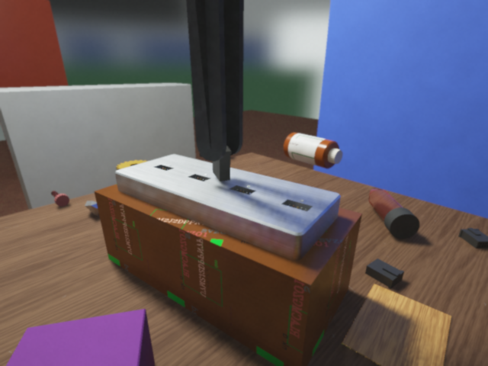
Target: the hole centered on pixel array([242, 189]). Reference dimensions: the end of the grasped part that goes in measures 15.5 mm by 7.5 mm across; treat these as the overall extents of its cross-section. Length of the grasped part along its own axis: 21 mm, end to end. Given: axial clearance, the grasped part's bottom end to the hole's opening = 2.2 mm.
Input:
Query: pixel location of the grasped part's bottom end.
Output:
[221, 176]
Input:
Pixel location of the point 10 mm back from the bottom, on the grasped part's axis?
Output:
[221, 163]
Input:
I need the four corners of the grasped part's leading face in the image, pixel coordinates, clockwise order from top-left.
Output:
[212, 172], [222, 171], [230, 180], [219, 181]
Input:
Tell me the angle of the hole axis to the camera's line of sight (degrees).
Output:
67
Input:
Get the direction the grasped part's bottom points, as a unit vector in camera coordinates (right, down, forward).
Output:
[-0.04, 0.88, 0.47]
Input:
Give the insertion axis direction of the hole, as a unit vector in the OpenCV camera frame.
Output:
[-0.01, 0.92, 0.39]
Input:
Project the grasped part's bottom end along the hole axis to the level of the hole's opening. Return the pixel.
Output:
[221, 179]
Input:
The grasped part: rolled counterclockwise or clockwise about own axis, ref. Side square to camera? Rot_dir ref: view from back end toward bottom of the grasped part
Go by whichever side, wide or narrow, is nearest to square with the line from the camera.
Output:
counterclockwise
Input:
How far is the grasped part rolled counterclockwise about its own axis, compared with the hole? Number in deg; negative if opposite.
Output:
-31
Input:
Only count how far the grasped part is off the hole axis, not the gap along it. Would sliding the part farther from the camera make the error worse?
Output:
Yes
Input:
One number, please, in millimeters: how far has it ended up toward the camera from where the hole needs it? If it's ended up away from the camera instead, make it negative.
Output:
-19 mm
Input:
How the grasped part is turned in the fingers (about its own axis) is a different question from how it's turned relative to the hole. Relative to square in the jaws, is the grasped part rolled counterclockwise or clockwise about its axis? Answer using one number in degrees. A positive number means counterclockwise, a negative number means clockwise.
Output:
-31
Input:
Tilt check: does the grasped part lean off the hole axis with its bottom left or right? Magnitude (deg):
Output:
2° left
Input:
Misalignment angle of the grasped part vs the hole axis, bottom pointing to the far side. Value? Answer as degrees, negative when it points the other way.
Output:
5
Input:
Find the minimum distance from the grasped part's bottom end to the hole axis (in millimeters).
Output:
24
